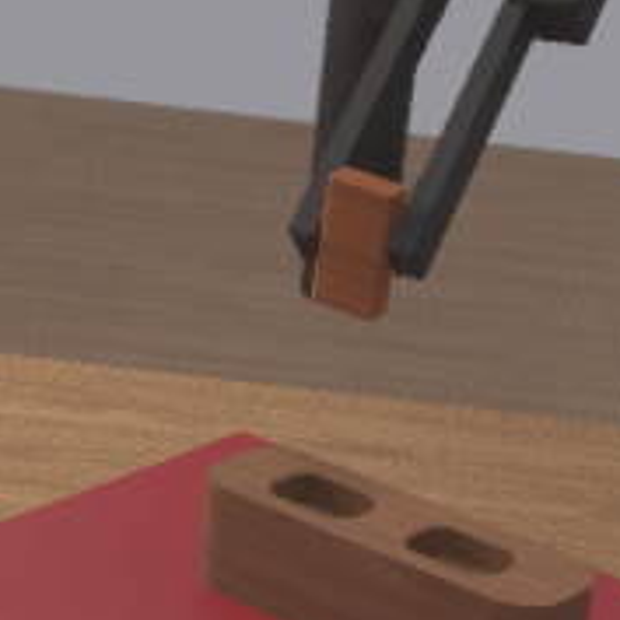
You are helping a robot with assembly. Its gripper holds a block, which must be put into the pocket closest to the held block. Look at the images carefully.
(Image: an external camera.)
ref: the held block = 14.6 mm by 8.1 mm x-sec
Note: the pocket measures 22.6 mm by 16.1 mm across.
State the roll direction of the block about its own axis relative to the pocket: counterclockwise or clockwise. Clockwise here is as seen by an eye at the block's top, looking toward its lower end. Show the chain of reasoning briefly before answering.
Across its lower end, its midline runs from [317, 295] to [379, 317]
Matched to the pocket, that would run from [321, 293] to [376, 318]
So it's rolled about 10° counterclockwise
Answer: counterclockwise
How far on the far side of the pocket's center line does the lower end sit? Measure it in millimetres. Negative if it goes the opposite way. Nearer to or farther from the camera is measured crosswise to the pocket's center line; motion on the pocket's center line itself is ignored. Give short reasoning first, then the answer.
Lower end at [348, 306], pocket at [324, 494]
Gap along the axis ≈ 42.3 mm
Pushed straight in, it lands at [330, 494]
Its miss has a component of 0.7 px farther from the camera
Scale that way ≈ 1.87 px/mm
Offset = 0.7 / 1.87 = 0.4 mm
Answer: +0.4
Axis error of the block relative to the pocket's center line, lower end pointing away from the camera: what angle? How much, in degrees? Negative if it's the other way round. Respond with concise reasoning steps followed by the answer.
If it were straight, the block would be seen about 71° from end-on
It's seen about 67° from end-on
Its top leans 71 - 67 = 4° closer to the camera, so its lower end points farther from the camera
Answer: +4
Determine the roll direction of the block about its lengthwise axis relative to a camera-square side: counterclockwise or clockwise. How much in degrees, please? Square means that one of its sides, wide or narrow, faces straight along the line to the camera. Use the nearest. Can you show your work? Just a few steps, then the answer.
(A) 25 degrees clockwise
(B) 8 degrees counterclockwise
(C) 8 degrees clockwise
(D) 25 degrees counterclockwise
Across its lower end, its midline runs from [317, 295] to [379, 317]
Square to the camera, that would run from [313, 300] to [383, 312]
So it's rolled about 25° clockwise
Answer: A
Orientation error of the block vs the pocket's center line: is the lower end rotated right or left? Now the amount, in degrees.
left, 3 degrees
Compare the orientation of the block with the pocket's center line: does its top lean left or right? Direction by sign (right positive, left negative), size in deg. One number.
+3
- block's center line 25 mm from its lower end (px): [367, 191]
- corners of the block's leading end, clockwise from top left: [308, 300], [326, 289], [388, 311], [370, 323]
